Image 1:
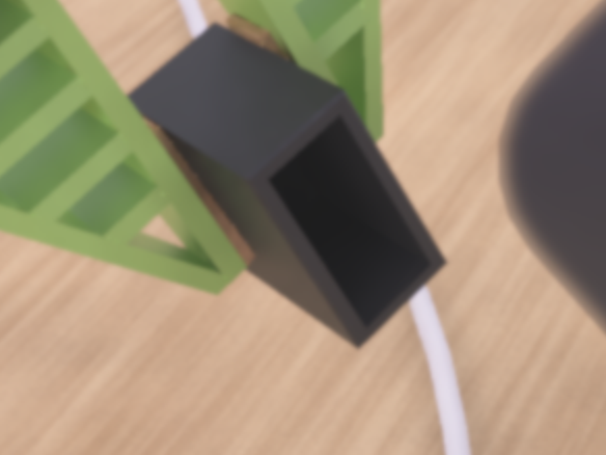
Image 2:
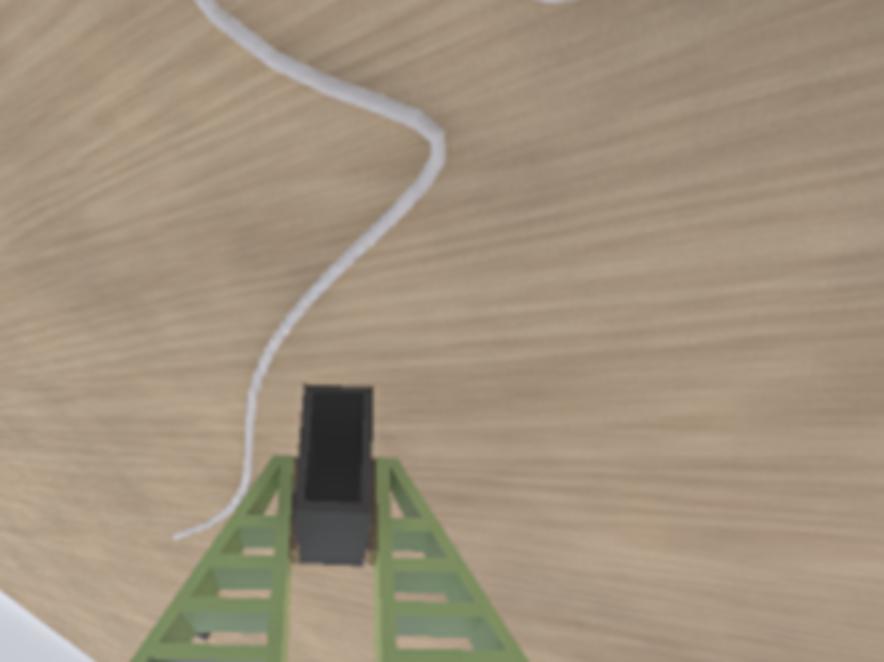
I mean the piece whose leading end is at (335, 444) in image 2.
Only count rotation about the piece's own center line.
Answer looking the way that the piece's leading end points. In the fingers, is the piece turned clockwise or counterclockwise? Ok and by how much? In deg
counterclockwise, 2°
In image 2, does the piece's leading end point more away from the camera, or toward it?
toward
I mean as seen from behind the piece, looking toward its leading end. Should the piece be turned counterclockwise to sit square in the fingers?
no
